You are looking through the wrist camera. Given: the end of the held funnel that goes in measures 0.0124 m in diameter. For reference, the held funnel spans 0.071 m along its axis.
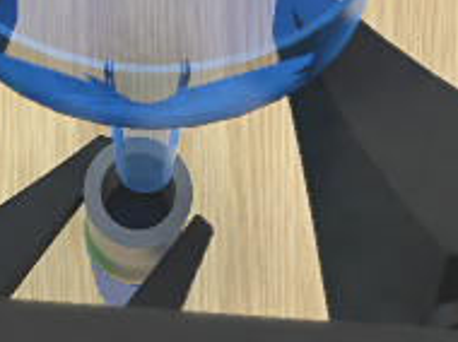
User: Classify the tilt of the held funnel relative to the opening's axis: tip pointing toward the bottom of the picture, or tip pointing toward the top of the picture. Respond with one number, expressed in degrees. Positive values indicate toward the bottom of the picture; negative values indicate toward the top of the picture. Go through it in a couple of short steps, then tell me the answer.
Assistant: Tip at (144, 165)
30 mm back along its center line: (147, 74)
If it were straight, that would be at (149, 112)
The difference has a component of 38.9 px toward the top of the picture
At about 6.8 px/mm, that's 38.9 / 6.8 = 5.7 mm
Its rear end leans asin(5.7 / 30) = 11° that way, so its tip points toward the bottom of the picture
Final answer: +11

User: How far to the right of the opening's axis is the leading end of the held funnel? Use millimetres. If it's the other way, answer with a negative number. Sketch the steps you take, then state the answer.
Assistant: Tip at (144, 165), opening at (138, 190)
Gap along the axis ≈ 8.2 mm
Pushed straight in, it lands at (143, 176)
Its miss has a component of 5.8 px right
Scale that way ≈ 5.52 px/mm
Offset = 5.8 / 5.52 = 1.1 mm
Final answer: +1.1

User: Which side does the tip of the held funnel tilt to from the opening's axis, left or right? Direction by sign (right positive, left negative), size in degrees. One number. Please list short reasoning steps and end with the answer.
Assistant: Tip at (144, 165)
30 mm back along its center line: (147, 74)
If it were straight, that would be at (149, 112)
The difference has a component of 2.0 px left
At about 7.05 px/mm, that's 2.0 / 7.05 = 0.3 mm
Its rear end leans asin(0.3 / 30) = 1° that way, so its tip points right
Final answer: +1

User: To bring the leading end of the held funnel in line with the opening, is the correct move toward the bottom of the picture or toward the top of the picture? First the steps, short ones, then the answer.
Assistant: Tip at (144, 165), opening at (138, 190)
Gap along the axis ≈ 8.2 mm
Pushed straight in, it lands at (143, 176)
Its miss has a component of 13.8 px toward the top of the picture
Scale that way ≈ 5.64 px/mm
Offset = 13.8 / 5.64 = 2.4 mm
Final answer: Down
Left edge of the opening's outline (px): (100, 190)
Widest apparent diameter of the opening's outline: 78 px
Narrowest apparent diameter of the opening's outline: 75 px
